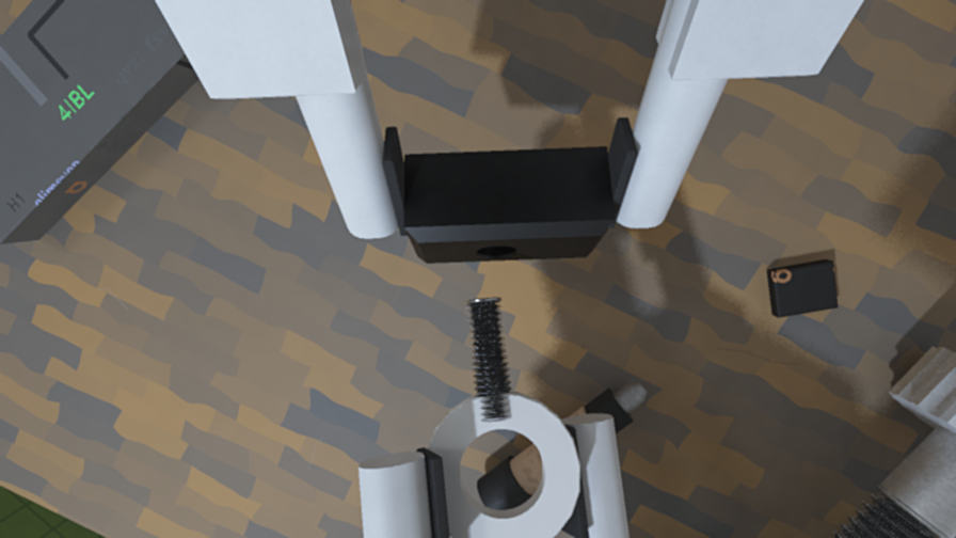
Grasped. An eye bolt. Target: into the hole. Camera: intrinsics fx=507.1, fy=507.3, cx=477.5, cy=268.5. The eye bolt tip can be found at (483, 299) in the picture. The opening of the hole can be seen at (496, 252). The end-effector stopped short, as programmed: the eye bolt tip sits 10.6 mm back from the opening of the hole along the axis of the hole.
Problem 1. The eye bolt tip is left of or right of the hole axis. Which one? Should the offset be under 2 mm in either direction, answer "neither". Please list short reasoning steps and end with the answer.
Tip at (483, 299), hole at (496, 252)
Gap along the axis ≈ 10.6 mm
Pushed straight in, it lands at (481, 250)
Its miss has a component of 15.3 px left
Scale that way ≈ 4.65 px/mm
Offset = 15.3 / 4.65 = 3.3 mm
Answer: left
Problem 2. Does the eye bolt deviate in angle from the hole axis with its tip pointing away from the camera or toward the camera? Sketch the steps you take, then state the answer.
If it were straight, the eye bolt would be seen about 79° from end-on
It's seen about 87° from end-on
Its tail end leans 87 - 79 = 8° away from the camera, so its tip points toward the camera
Answer: toward
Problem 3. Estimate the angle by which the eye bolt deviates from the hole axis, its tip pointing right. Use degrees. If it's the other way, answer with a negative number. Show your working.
Tip at (483, 299)
30 mm back along its center line: (499, 447)
If it were straight, that would be at (489, 451)
The difference has a component of 10.3 px right
At about 5.07 px/mm, that's 10.3 / 5.07 = 2.0 mm
Its tail end leans asin(2.0 / 30) = 4° that way, so its tip points left
Answer: -4
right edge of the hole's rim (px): (516, 251)
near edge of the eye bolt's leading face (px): (483, 298)
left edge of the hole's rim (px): (477, 253)
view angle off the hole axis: 73 deg
